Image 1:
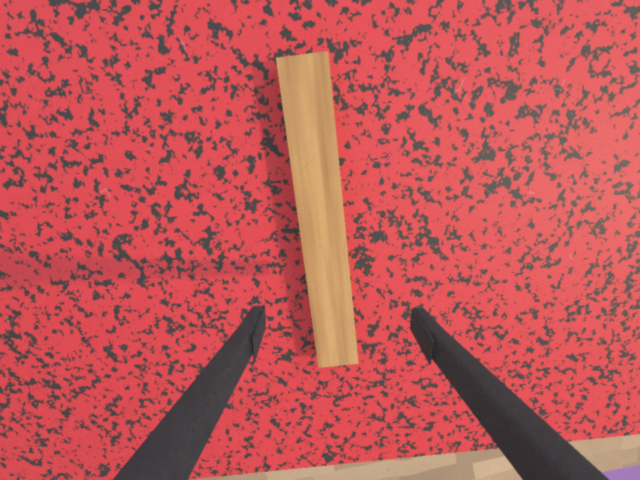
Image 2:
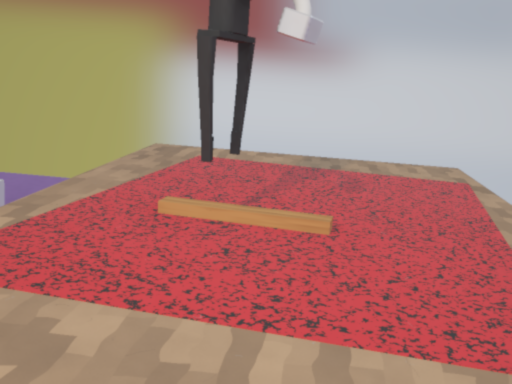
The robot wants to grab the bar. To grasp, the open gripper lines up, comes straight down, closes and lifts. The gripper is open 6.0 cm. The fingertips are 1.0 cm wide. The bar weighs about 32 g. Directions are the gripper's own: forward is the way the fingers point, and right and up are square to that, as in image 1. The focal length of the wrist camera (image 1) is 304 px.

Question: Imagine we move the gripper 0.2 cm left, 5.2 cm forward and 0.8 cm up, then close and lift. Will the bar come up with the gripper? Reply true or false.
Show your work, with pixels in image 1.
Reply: Open fingertips: [277, 257] and [381, 259]
Their height above the table: 0.9 cm
Way in: clear.
The fingers overlap it by 0.4 cm from their tips.
Width at the pads: 2.6 cm
Once gripped, the pads press on it about 10° from head-on.
Weight: about 32 g
Center of mass: [322, 228], 1.7 cm horizontally from the middle of where it's gripped
The pads can hold that.
Answer: true

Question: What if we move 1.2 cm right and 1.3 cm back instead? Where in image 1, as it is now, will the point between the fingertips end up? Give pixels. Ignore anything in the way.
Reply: [371, 334]

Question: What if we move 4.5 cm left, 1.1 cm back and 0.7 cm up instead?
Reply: [221, 314]

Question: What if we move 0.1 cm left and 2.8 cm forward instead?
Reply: [332, 289]

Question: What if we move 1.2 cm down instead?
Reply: [337, 343]
